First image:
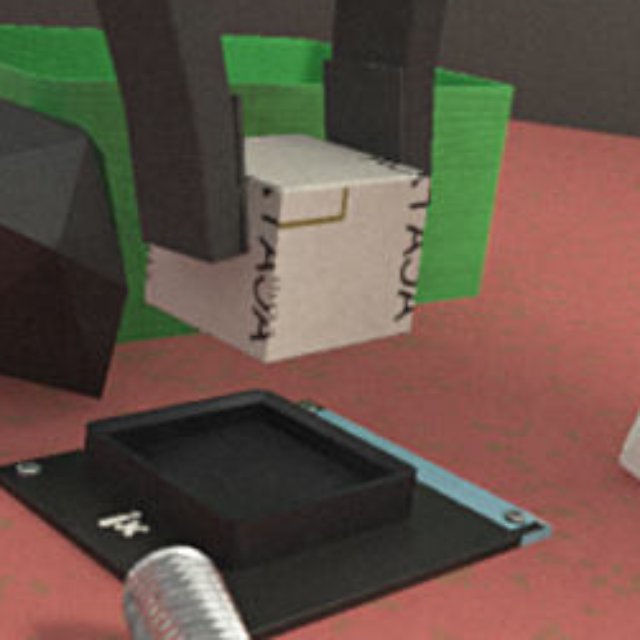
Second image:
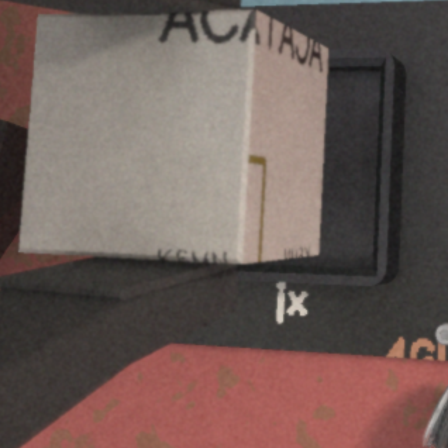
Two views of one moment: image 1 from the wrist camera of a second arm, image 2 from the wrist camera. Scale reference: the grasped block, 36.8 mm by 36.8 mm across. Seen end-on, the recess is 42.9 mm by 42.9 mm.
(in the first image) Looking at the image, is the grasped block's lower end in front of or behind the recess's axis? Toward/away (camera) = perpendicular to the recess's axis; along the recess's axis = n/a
In front
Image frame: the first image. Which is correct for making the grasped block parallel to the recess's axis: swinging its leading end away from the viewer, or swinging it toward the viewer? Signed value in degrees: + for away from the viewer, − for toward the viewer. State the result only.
-2
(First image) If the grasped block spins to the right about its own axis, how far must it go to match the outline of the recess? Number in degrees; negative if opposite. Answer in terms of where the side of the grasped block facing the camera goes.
1
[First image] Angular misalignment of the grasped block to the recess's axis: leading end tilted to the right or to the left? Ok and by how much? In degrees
Right, 1°
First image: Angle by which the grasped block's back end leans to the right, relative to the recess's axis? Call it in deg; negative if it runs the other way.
-1
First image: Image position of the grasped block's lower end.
[276, 318]
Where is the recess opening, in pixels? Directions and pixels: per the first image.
[251, 447]
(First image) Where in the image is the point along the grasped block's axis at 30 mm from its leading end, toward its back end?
[291, 169]
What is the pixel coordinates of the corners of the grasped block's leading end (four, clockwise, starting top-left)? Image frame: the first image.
[149, 303], [285, 280], [405, 333], [265, 364]
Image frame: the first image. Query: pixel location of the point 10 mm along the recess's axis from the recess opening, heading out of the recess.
[257, 400]
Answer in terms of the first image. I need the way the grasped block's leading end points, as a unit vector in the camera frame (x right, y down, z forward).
[-0.09, 0.96, 0.26]
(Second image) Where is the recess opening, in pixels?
[278, 164]
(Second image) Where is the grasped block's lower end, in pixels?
[230, 148]
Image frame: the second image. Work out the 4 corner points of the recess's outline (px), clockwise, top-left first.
[194, 67], [378, 64], [370, 269], [181, 261]
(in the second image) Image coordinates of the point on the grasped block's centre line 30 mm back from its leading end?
[140, 134]
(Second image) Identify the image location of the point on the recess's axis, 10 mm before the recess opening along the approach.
[259, 159]
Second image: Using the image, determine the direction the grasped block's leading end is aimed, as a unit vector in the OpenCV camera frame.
[0.23, 0.11, 0.97]
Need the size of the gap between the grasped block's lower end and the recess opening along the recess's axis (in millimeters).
28.1 mm
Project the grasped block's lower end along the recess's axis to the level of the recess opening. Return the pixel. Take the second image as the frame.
[289, 163]
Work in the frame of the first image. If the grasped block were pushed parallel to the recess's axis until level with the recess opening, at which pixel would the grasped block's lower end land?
[259, 451]
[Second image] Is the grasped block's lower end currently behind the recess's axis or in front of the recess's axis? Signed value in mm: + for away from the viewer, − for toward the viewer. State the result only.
-2.4
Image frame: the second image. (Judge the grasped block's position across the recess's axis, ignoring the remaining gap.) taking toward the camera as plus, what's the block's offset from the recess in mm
+2.4 mm
